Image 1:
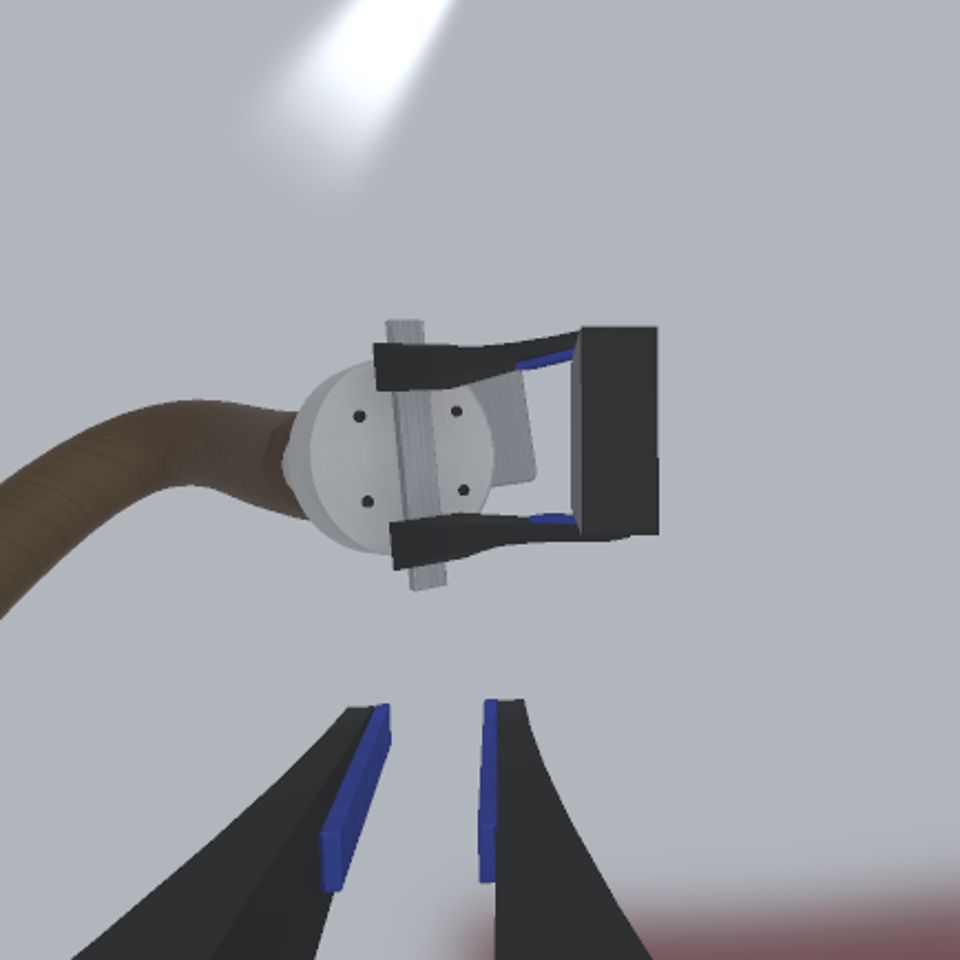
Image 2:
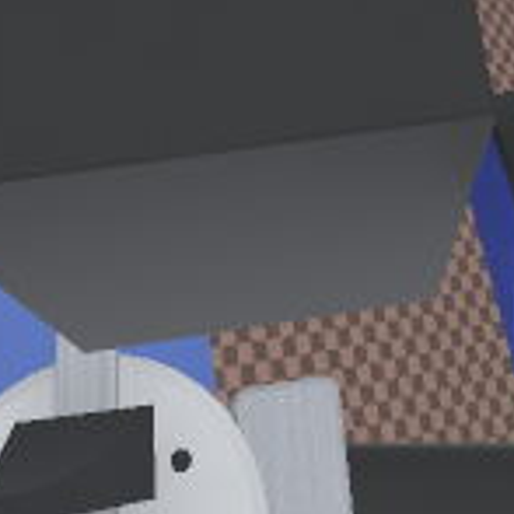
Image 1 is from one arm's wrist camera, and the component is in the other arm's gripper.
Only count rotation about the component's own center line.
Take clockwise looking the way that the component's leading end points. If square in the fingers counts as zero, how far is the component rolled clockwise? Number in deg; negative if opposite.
-5
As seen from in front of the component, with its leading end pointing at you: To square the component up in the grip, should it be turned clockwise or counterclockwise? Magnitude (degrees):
5 degrees counterclockwise
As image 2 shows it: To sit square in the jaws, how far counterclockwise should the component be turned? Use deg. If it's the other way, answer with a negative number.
-5
